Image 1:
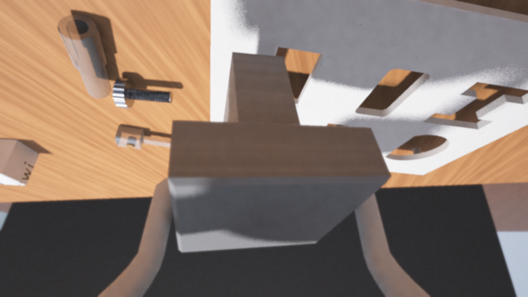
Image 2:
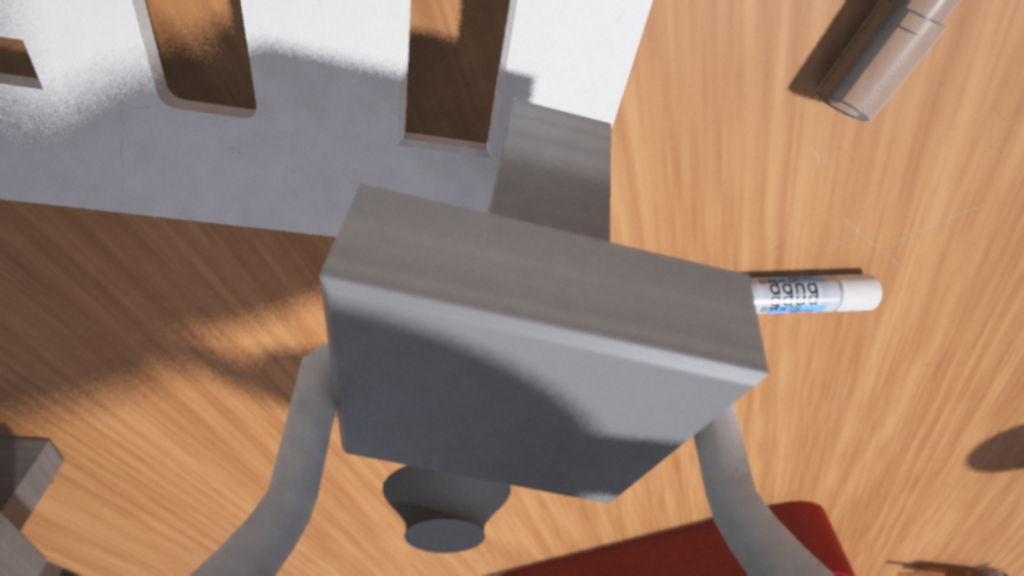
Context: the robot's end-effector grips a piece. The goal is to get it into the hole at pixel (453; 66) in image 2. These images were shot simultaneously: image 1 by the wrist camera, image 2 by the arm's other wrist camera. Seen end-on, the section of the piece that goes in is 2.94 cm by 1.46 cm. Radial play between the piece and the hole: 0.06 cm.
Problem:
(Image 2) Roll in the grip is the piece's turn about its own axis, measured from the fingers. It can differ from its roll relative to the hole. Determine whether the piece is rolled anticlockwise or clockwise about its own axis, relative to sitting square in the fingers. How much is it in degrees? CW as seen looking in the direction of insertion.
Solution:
clockwise, 11.7°
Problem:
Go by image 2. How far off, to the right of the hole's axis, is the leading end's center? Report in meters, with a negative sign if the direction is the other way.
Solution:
0.0138
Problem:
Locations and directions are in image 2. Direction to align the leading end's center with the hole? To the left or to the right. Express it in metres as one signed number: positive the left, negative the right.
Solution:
0.0138
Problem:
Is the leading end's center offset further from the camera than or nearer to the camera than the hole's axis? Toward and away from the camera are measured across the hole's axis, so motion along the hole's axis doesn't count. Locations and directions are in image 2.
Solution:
further
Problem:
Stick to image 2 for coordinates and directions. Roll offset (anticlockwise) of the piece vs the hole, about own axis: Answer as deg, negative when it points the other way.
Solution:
-2.1
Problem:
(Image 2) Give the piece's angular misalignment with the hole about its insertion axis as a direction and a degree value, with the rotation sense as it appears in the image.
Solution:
clockwise 2.1 deg
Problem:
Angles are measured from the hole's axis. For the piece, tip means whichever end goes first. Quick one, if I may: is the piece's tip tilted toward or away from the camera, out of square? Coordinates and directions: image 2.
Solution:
Toward
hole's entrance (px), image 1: [289, 81]
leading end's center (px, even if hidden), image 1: [249, 90]
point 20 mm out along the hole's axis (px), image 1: [289, 126]
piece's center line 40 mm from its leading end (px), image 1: [264, 207]
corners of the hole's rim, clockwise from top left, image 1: [278, 49], [323, 56], [298, 105], [262, 101]
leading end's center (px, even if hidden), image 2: [539, 180]
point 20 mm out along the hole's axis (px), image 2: [447, 118]
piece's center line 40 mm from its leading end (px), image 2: [510, 395]
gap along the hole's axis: 0.0151 m
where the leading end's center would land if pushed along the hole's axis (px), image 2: [533, 138]
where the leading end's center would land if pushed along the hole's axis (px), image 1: [252, 54]
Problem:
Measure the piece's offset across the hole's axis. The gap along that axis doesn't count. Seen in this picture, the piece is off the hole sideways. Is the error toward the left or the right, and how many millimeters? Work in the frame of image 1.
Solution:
Toward the left, 13.9 mm
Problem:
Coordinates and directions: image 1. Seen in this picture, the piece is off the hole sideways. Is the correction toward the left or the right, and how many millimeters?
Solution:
Toward the right, 13.9 mm
